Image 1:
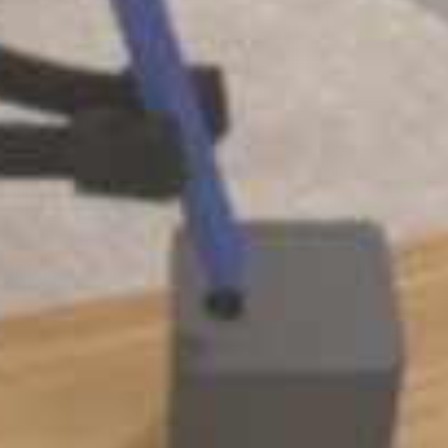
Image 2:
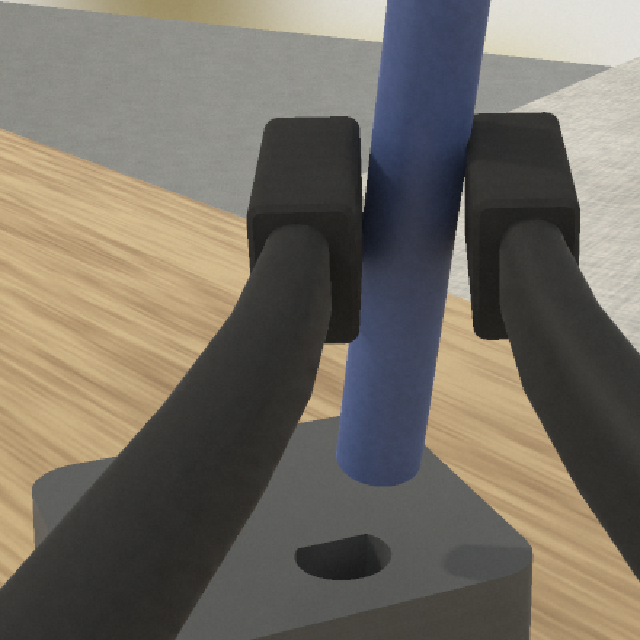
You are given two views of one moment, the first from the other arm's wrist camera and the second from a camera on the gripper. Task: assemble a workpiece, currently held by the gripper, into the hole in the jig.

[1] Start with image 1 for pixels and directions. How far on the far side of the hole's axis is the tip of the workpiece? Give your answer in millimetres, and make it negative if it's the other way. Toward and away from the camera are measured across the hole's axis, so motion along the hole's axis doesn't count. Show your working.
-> Image 1: tip at (228, 273), hole at (227, 303)
Image 2: tip at (379, 456), hole at (343, 554)
Let g be the gap along the axis, d the offset away from image 1's camera, and s the offset to the right in image 1
s ≈ 0.0 mm
In image 1 it looks 5.2 mm out along the axis: 0.77 g + 0.64 d = 5.2
In image 2 it looks 3.5 mm across the axis (right is positive): -0.94 d - 0.33 s = 3.5
Solving: g = 9.8 mm, d = -3.7 mm
So: -3.7
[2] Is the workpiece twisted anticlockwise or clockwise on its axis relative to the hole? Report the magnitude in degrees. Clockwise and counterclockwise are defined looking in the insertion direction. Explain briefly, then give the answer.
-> Across its tip, its midline runs from (212, 270) to (244, 276)
Matched to the hole, that would run from (210, 277) to (247, 269)
So it's rolled about 33° clockwise
So: 33° clockwise
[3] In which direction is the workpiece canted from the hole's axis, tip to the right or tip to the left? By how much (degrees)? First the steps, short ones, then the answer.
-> Tip at (228, 273)
50 mm back along its center line: (147, 31)
If it were straight, that would be at (238, 24)
The difference has a component of 90.7 px to the left
At about 6.36 px/mm, that's 90.7 / 6.36 = 14.3 mm
Its upper end leans asin(14.3 / 50) = 17° that way, so its tip points to the right
So: 17° right
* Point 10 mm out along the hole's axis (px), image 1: (229, 259)
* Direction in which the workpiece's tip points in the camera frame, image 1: [0.28, 0.88, 0.38]
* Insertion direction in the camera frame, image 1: [0.00, 0.90, 0.43]
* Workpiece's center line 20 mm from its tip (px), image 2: (400, 289)
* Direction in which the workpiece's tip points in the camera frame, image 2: [-0.12, 0.87, 0.47]
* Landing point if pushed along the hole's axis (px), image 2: (378, 548)
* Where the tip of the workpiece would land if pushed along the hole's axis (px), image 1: (226, 316)
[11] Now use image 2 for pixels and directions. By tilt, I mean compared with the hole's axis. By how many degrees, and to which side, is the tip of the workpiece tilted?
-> 5° to the left
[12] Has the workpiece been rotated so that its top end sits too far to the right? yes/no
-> yes
